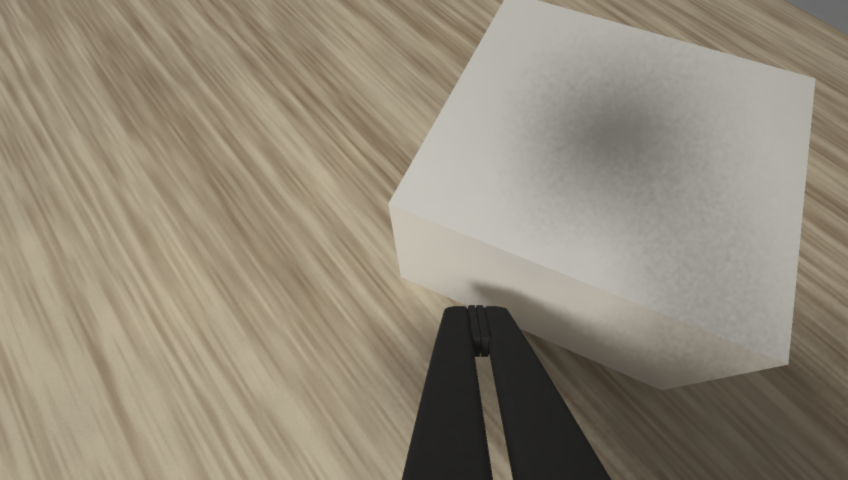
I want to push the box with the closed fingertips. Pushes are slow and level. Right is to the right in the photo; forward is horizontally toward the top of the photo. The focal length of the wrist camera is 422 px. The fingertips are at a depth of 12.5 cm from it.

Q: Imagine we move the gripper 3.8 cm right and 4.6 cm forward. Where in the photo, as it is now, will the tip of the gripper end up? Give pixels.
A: [580, 181]

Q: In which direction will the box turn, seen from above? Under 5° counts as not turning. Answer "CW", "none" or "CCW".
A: none

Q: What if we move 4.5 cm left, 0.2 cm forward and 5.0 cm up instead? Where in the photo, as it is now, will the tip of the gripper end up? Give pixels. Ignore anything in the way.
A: [269, 235]

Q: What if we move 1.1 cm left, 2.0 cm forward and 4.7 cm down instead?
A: [434, 296]
